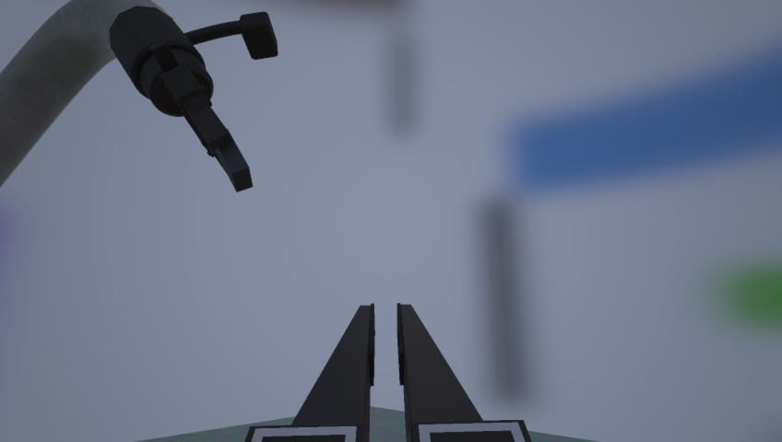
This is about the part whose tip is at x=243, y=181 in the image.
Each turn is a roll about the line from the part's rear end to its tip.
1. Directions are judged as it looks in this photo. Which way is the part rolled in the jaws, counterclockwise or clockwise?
Clockwise

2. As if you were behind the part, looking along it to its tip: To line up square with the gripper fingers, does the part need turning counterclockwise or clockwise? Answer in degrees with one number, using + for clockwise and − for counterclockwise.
10
